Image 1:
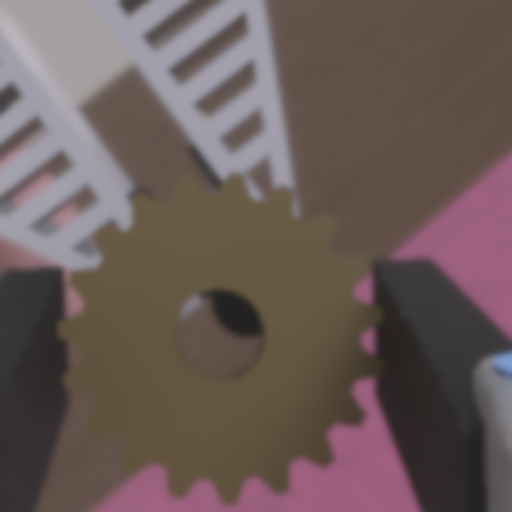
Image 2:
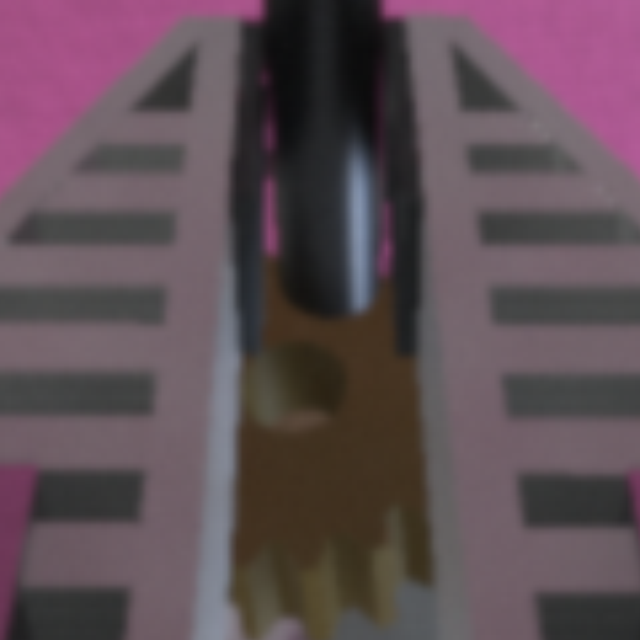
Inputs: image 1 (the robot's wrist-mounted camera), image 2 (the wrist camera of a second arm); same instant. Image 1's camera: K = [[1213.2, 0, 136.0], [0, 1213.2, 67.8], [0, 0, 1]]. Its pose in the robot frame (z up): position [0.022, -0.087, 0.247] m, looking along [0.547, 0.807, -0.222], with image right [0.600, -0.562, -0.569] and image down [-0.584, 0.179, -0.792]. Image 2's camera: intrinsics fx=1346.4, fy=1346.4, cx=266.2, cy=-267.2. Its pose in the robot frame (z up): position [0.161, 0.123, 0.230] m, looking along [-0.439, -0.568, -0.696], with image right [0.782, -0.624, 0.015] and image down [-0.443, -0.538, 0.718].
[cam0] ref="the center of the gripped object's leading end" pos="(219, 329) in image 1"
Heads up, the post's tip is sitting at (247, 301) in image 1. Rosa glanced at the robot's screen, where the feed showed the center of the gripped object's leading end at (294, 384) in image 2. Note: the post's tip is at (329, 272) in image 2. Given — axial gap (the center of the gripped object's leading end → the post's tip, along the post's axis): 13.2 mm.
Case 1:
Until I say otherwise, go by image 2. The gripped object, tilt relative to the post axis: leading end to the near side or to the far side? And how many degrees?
Far side, 7°
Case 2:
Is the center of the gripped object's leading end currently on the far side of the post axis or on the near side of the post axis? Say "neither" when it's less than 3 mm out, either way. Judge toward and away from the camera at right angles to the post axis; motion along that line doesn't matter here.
neither
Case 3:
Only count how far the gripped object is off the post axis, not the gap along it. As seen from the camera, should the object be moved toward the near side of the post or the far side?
far
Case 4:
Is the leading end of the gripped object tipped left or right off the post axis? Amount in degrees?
Left, 4°
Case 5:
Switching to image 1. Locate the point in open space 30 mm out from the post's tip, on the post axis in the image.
(256, 354)
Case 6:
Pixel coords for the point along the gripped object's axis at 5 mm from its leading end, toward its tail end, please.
(219, 332)
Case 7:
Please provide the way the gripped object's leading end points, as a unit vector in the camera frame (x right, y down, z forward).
[0.07, 0.15, 0.99]
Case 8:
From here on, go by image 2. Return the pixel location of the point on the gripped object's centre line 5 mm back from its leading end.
(299, 424)
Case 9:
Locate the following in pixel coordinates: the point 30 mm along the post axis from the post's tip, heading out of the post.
(333, 479)
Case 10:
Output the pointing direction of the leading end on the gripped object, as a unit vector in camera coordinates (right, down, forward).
[-0.11, -0.91, -0.40]
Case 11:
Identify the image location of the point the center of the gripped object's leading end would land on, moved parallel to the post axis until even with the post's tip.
(289, 286)
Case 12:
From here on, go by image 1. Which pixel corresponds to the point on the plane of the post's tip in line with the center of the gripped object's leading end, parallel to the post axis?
(219, 308)
